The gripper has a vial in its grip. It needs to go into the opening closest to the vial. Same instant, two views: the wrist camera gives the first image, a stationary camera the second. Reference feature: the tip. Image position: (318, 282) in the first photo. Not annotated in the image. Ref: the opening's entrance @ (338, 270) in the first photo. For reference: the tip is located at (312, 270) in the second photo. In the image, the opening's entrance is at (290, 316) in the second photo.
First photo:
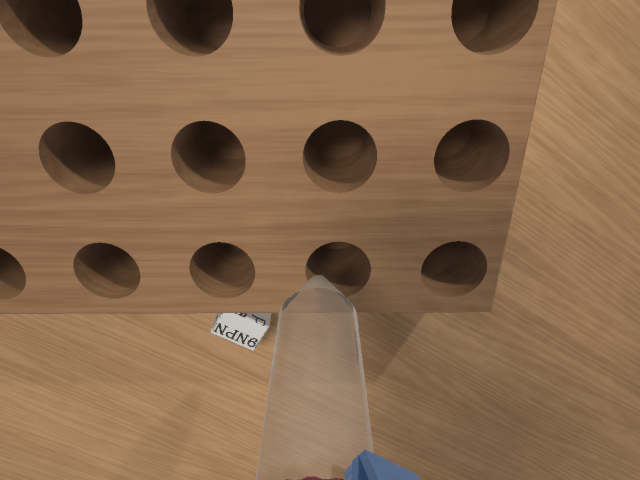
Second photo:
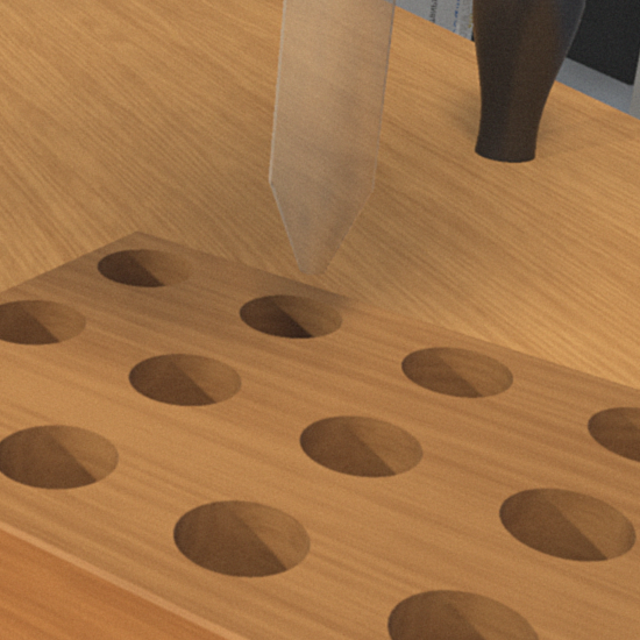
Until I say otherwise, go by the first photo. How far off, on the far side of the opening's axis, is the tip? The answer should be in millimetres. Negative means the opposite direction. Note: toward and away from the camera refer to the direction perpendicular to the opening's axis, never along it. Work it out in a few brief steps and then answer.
The first photo: tip at (318, 282), opening at (338, 270)
The second photo: tip at (312, 270), opening at (290, 316)
Let g be the gap along the axis, d the offset away from the first photo's camera, and s the offset to the right in the first photo
s ≈ -6.8 mm
In the first photo it looks 3.3 mm out along the axis: 0.52 g + 0.85 d + 0.04 s = 3.3
In the second photo it looks 10.4 mm out along the axis: 0.91 g + 0.37 d + 0.19 s = 10.4
Solving: g = 14.8 mm, d = -4.9 mm
Answer: -4.9

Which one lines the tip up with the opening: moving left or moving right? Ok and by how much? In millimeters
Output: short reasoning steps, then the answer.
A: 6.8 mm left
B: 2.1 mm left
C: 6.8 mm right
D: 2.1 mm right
Tip at (318, 282), opening at (338, 270)
Gap along the axis ≈ 14.9 mm
Pushed straight in, it lands at (318, 259)
Its miss has a component of 19.3 px left
Scale that way ≈ 2.82 px/mm
Offset = 19.3 / 2.82 = 6.8 mm
Answer: C

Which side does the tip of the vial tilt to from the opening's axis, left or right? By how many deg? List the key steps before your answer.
Tip at (318, 282)
50 mm back along its center line: (317, 405)
If it were straight, that would be at (317, 405)
The difference has a component of 0.2 px left
At about 4.55 px/mm, that's 0.2 / 4.55 = 0.0 mm
Its rear end leans asin(0.0 / 50) = 0° that way
Answer: 0 deg
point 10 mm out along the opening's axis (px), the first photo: (339, 286)
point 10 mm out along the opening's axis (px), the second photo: (294, 275)
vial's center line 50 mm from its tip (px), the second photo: (335, 43)
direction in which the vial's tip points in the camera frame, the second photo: [-0.04, 0.91, 0.42]
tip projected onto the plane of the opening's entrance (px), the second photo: (306, 331)
